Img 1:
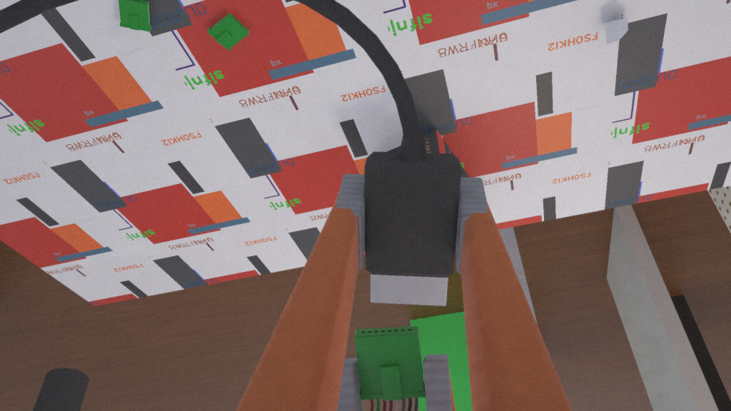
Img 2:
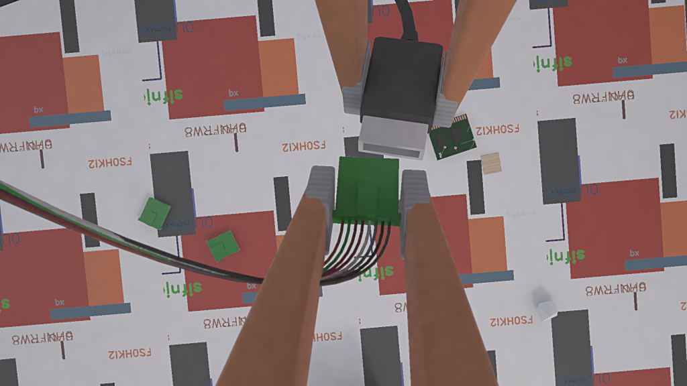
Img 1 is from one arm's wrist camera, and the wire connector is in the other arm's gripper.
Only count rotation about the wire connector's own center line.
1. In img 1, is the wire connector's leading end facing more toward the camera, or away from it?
toward
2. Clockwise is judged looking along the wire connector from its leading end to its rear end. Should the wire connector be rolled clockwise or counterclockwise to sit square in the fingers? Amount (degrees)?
0°
